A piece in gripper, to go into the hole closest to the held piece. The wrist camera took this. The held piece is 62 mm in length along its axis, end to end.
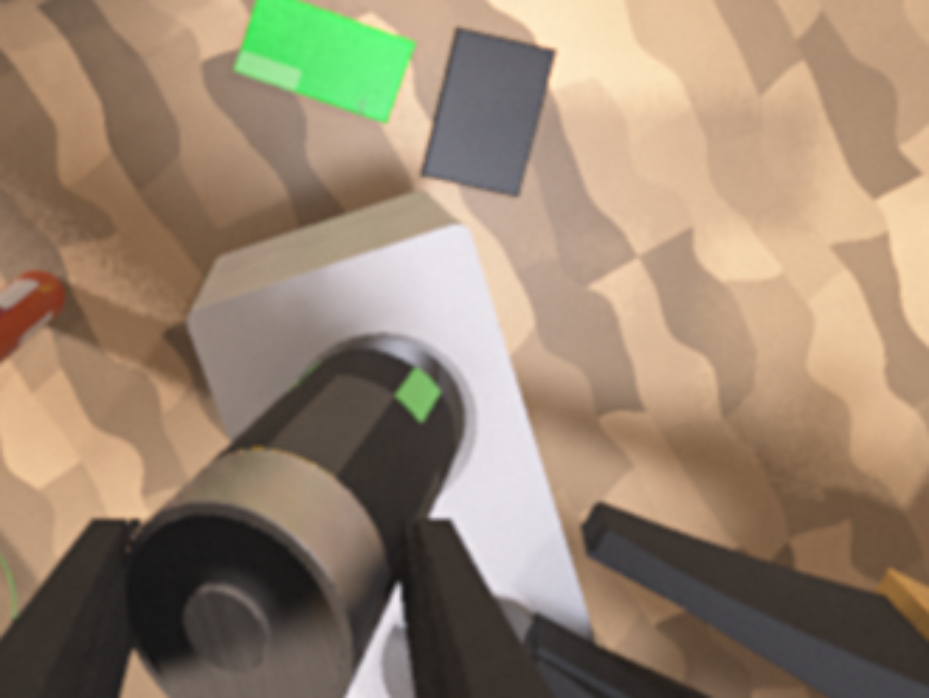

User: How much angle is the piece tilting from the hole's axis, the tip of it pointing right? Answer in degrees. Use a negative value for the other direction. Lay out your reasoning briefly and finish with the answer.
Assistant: Tip at (371, 430)
50 mm back along its center line: (265, 575)
If it were straight, that would be at (400, 585)
The difference has a component of 132.8 px left
At about 7.38 px/mm, that's 132.8 / 7.38 = 18.0 mm
Its rear end leans asin(18.0 / 50) = 21° that way, so its tip points right
Answer: 21
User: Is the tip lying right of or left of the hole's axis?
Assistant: Left
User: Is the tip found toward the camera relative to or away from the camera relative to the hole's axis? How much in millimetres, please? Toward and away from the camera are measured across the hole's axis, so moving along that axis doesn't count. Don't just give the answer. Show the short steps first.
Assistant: Tip at (371, 430), hole at (381, 425)
Gap along the axis ≈ 5.9 mm
Pushed straight in, it lands at (369, 417)
Its miss has a component of 10.0 px toward the camera
Scale that way ≈ 4.74 px/mm
Offset = 10.0 / 4.74 = 2.1 mm
Answer: Toward, 2.1 mm
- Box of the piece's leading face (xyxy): [292, 347, 456, 510]
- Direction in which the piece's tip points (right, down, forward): [0.36, -0.16, 0.92]
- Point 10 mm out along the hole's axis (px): (385, 447)
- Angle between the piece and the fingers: 22°
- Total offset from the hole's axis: 2.9 mm
